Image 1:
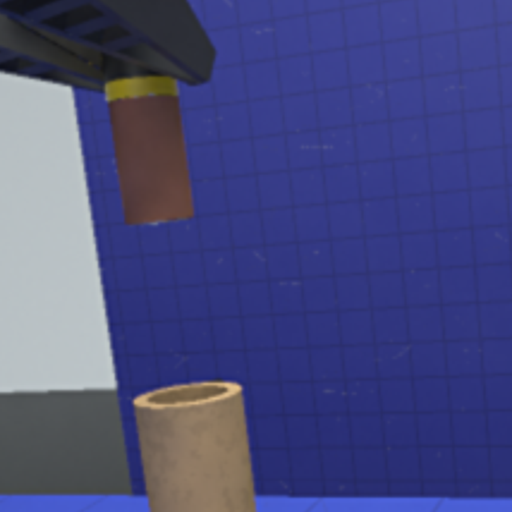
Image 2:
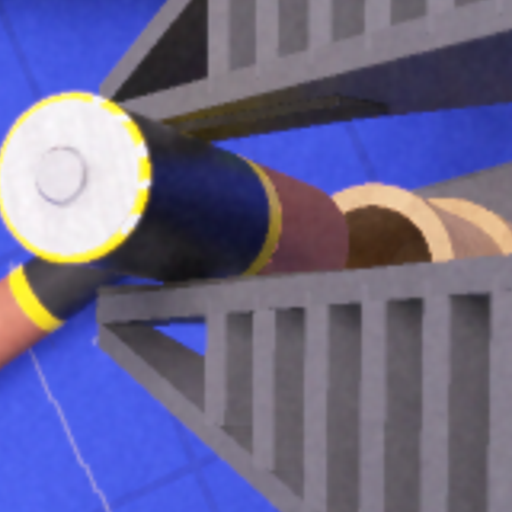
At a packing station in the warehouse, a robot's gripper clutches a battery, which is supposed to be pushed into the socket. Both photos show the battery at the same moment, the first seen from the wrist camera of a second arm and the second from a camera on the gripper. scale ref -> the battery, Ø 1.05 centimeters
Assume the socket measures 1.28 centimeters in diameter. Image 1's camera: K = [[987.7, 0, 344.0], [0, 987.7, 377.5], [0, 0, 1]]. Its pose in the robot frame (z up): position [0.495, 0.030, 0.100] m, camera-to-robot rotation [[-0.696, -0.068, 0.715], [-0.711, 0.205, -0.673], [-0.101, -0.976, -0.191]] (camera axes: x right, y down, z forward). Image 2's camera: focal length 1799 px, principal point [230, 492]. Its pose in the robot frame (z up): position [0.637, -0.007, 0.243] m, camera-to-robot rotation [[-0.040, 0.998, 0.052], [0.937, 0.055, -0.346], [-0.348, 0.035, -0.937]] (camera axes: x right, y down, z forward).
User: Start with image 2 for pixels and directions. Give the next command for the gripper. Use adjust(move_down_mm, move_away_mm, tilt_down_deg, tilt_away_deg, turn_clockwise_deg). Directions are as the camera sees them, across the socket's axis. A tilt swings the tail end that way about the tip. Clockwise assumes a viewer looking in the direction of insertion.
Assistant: adjust(0.2, 0.8, 0, 0, 0)
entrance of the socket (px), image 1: [187, 394]
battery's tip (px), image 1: [160, 222]
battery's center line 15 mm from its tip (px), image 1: [146, 121]
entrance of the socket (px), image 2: [370, 270]
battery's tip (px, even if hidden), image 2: [291, 244]
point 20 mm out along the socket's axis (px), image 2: [308, 251]
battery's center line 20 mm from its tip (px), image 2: [206, 218]
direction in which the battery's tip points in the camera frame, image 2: [0.35, -0.04, 0.94]
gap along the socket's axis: 27.1 mm
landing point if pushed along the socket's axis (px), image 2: [377, 270]
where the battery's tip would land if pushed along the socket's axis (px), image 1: [183, 395]
